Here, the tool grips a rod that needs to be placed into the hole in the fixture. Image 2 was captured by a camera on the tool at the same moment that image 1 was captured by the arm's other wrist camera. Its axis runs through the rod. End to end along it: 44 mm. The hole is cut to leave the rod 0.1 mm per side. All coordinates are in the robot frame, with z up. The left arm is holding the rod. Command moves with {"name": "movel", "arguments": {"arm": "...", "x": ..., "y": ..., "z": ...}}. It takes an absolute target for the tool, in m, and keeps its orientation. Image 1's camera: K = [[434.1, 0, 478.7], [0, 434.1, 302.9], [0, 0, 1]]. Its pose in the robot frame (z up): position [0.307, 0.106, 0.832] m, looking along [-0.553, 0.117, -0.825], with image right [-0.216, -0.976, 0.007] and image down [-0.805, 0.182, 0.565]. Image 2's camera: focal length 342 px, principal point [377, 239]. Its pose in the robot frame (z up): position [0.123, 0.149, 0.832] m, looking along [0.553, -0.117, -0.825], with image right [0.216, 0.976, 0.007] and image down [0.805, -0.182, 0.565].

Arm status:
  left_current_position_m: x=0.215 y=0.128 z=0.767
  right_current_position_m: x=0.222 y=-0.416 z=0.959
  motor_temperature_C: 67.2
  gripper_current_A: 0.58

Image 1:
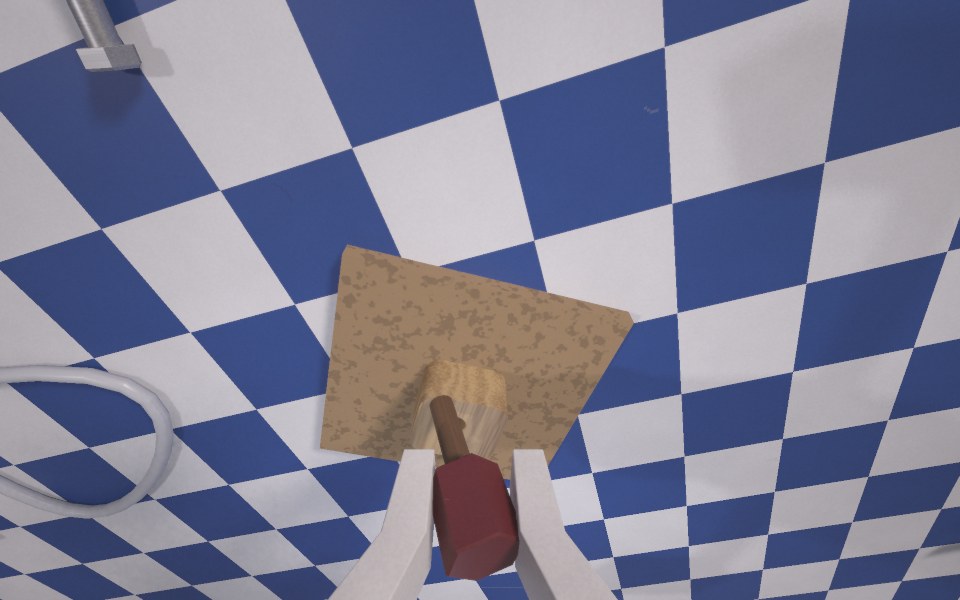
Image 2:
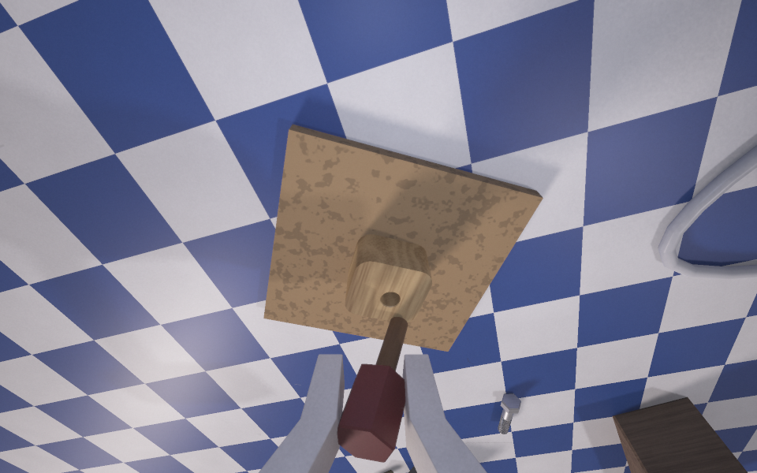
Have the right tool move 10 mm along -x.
{"name": "movel", "arguments": {"arm": "right", "x": 0.212, "y": -0.416, "z": 0.959}}

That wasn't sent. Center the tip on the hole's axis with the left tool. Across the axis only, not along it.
{"name": "movel", "arguments": {"arm": "left", "x": 0.204, "y": 0.127, "z": 0.767}}
